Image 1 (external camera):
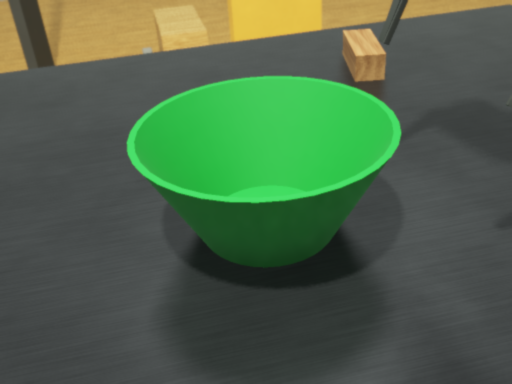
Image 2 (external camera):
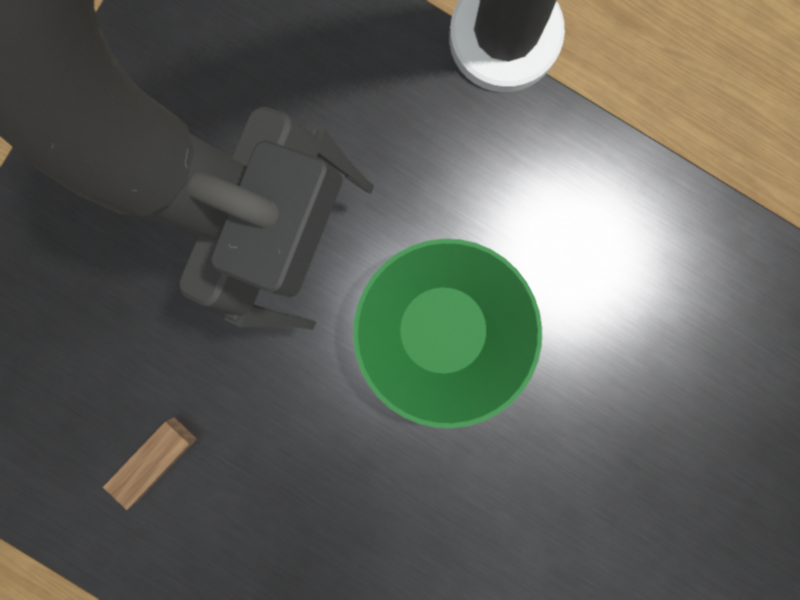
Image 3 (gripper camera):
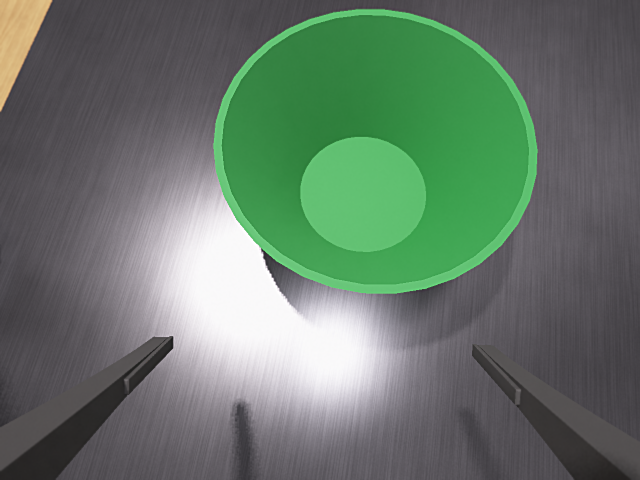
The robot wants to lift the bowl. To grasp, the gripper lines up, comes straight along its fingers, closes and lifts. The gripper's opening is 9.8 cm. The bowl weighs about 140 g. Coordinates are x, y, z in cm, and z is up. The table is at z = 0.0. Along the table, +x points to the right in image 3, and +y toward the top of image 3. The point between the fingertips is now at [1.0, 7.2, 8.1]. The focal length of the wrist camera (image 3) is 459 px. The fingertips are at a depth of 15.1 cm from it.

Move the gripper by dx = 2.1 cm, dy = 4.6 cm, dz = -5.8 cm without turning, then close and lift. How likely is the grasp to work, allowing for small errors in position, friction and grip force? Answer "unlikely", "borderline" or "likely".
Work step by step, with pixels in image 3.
Open fingertips: [263, 258] and [467, 263]
Their height above the table: 2.3 cm
Way in: clear.
The fingers overlap it by 4.4 cm from their tips.
They meet a corner or a slope.
That's too steep for friction to hold.
Answer: unlikely

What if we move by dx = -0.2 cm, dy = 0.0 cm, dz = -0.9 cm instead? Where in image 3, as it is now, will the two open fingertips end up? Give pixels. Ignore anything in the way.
[175, 344] and [458, 351]

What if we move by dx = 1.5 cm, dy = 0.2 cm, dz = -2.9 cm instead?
[234, 345] and [486, 352]

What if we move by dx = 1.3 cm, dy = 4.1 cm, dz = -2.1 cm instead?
[233, 242] and [478, 248]

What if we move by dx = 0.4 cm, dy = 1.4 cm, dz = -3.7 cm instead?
[214, 317] and [450, 323]

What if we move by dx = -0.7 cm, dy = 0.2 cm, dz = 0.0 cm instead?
[152, 336] and [449, 344]

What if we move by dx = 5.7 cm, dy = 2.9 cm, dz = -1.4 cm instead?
[342, 268] and [603, 274]

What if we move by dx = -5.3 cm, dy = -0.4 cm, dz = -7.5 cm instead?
[111, 366] and [314, 372]
